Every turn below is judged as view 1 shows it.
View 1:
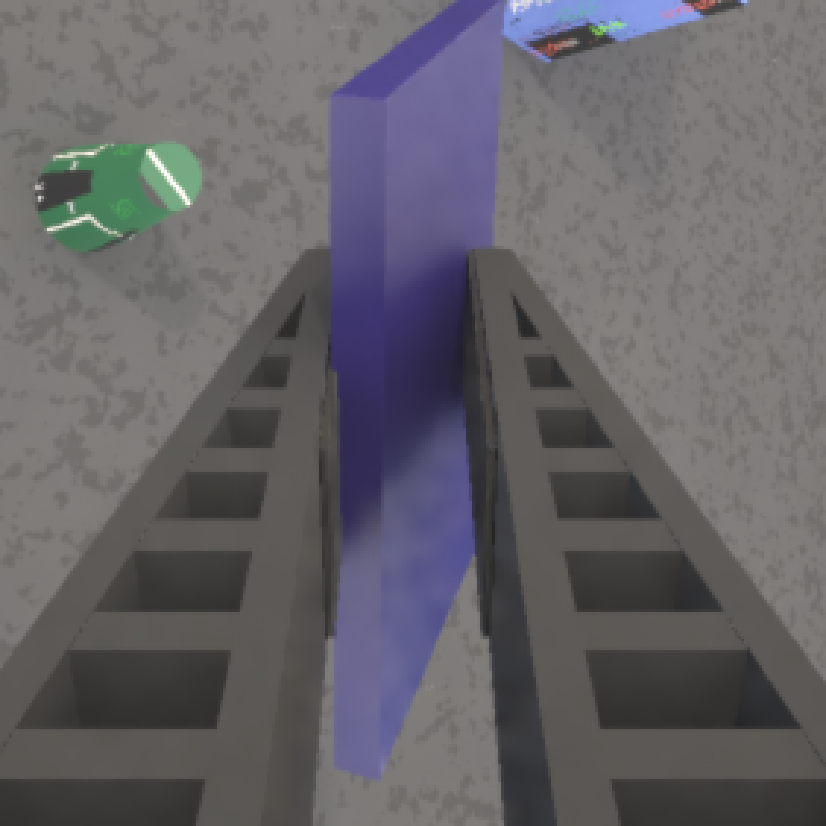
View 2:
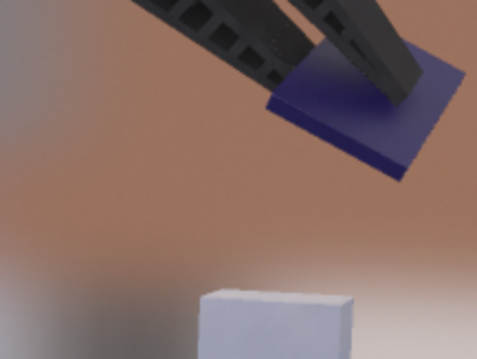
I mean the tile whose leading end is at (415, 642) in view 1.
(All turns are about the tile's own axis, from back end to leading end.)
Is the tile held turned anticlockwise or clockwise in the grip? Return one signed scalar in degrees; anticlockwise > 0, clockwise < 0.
-18.2
